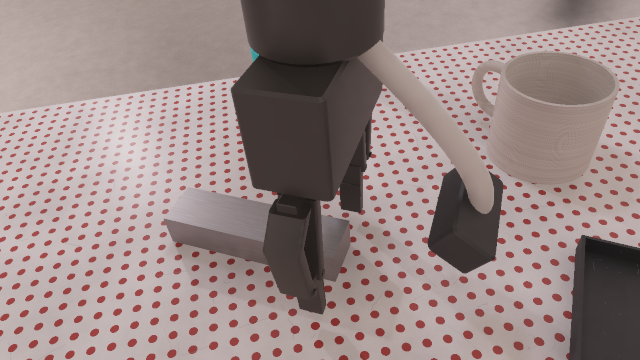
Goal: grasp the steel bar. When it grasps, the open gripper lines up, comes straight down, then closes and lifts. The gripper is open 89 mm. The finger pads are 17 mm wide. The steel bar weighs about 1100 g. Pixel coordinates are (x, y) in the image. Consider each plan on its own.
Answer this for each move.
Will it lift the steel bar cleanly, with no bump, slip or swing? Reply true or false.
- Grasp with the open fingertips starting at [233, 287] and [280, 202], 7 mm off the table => true
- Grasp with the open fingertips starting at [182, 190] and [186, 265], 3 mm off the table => false
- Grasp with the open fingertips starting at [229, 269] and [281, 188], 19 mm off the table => true
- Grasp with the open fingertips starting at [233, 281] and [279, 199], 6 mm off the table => true
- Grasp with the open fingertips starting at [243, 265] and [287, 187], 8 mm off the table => true
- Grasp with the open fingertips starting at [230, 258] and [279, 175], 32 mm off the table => false
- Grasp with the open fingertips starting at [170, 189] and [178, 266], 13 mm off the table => false
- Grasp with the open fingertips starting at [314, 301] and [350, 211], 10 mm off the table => false
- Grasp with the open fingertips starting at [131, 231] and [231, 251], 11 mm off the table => false
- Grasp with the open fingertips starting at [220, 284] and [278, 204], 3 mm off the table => true
